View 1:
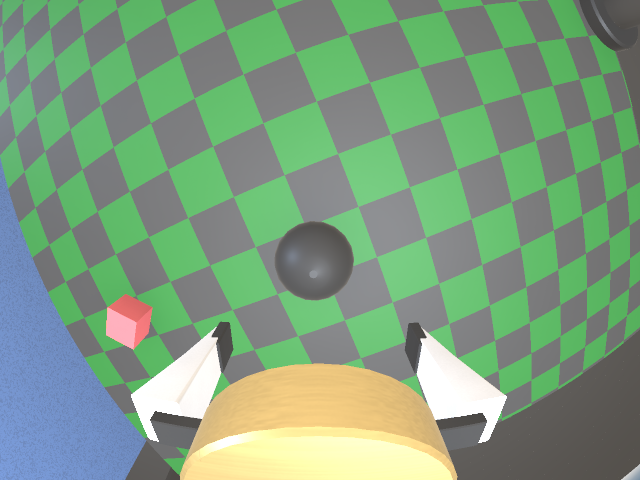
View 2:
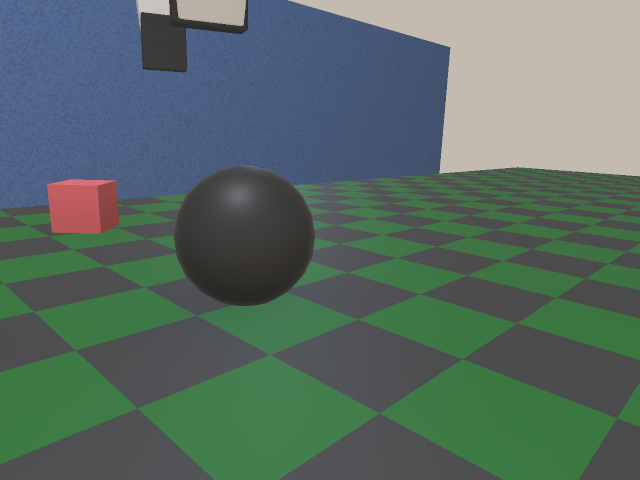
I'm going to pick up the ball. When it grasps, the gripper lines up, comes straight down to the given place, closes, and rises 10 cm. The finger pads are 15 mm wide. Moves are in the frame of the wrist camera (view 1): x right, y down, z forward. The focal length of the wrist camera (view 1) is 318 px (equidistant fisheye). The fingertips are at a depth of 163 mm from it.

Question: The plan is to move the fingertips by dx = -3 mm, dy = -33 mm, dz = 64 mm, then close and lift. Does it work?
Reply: Yes

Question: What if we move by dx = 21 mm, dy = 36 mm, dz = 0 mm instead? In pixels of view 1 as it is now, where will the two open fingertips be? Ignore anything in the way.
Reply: [272, 396] and [435, 391]

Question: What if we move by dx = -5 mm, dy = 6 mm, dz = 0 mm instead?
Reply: [223, 346] and [396, 348]

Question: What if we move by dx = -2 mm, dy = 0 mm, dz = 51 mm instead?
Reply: [248, 314] and [384, 315]

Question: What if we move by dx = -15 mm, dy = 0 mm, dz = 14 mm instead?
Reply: [214, 328] and [374, 331]

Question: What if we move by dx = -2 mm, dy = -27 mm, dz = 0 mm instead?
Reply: [226, 288] and [404, 289]

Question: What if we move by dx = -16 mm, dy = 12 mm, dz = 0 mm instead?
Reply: [205, 355] and [376, 359]

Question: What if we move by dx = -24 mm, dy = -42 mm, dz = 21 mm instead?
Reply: [201, 257] and [359, 258]

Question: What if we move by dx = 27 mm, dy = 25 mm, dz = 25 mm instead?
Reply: [285, 363] and [433, 359]
